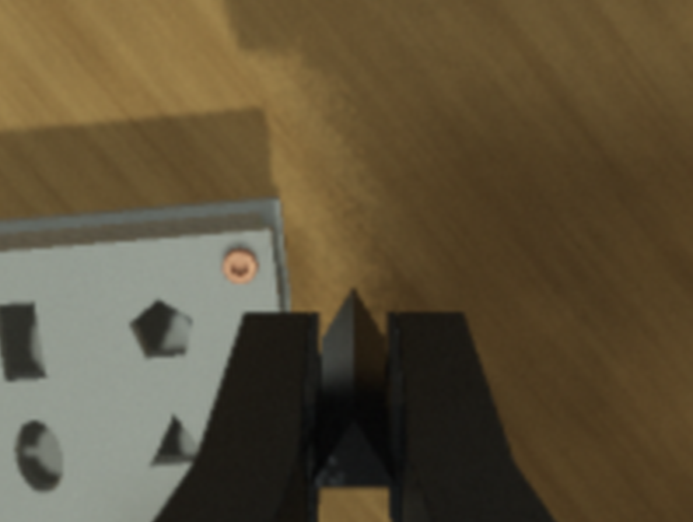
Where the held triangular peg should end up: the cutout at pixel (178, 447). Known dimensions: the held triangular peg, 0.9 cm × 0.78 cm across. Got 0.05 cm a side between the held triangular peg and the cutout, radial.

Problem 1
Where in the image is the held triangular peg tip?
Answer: (353, 320)

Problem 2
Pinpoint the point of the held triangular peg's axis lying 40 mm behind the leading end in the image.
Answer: (353, 455)

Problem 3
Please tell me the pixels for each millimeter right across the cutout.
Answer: 5.8

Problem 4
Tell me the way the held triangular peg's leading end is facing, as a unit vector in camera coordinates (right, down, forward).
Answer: [0.04, -0.24, 0.97]

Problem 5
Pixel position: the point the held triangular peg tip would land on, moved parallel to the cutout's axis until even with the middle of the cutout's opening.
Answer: (353, 271)

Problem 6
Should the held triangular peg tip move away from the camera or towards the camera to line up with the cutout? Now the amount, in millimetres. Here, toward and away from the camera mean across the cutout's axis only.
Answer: Away, 37.8 mm

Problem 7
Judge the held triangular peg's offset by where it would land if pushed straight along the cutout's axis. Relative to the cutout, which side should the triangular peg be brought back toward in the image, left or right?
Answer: Left

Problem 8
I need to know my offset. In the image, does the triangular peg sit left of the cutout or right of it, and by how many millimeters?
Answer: Right of it, 22.7 mm

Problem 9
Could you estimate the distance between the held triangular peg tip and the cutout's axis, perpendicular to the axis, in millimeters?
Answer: 44.1 mm
